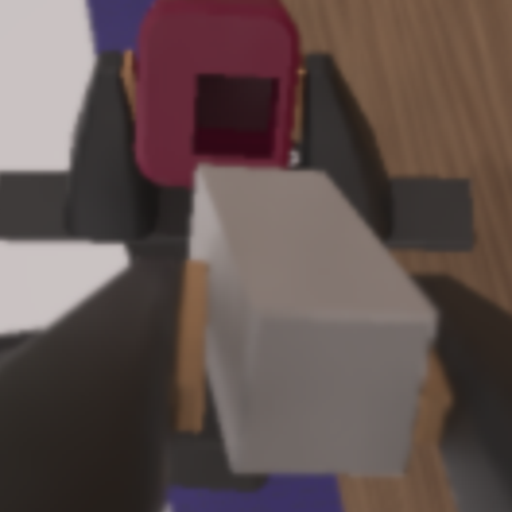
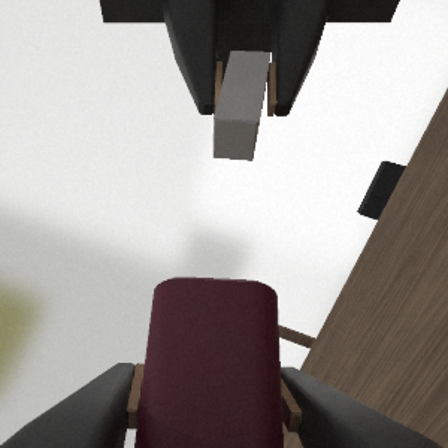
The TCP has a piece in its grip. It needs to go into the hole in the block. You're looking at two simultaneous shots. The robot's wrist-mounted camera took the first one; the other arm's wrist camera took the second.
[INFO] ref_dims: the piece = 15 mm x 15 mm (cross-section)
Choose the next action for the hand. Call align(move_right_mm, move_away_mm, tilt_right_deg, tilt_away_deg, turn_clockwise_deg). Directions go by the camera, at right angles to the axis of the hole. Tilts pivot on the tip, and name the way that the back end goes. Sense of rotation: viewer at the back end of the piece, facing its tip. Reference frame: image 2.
align(-0.8, -1.8, -7, 0, -2)
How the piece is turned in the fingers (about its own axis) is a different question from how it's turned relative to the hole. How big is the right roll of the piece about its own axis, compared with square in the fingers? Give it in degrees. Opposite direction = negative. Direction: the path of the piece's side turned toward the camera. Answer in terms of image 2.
-2
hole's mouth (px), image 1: (235, 117)
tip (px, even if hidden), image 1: (253, 227)
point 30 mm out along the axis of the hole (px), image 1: (238, 157)
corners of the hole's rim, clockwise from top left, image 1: (196, 72), (280, 77), (273, 159), (191, 154)
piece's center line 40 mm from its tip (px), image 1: (333, 395)
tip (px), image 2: (233, 141)
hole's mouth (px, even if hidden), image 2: (227, 308)
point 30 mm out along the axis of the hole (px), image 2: (229, 222)
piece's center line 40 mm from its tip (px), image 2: (248, 73)
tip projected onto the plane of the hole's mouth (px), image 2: (230, 311)
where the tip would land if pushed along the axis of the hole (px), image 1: (241, 108)
